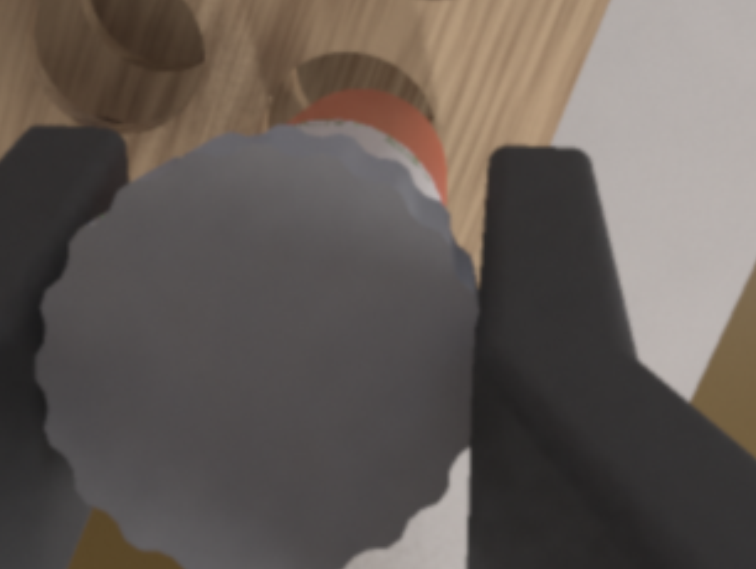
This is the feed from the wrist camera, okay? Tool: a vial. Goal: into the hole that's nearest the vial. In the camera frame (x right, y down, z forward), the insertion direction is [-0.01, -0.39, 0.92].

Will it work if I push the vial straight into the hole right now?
No. Swing the vial's rear end 14 degrees further from the camera, pivoting on its tip. Move the vial 3 mm to the left. Then guide it straight in.

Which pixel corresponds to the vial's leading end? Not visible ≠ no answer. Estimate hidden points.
(362, 172)

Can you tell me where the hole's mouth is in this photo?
(350, 136)

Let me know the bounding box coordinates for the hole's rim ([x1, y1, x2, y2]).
[263, 51, 437, 217]

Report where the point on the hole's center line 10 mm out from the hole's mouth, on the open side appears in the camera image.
(341, 162)

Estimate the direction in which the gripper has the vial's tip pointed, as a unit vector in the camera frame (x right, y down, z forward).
[-0.06, -0.15, 0.99]

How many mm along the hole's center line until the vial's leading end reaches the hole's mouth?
11 mm

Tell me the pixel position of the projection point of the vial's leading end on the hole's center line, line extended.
(341, 165)

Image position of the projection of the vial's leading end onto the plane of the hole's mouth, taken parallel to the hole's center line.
(370, 143)
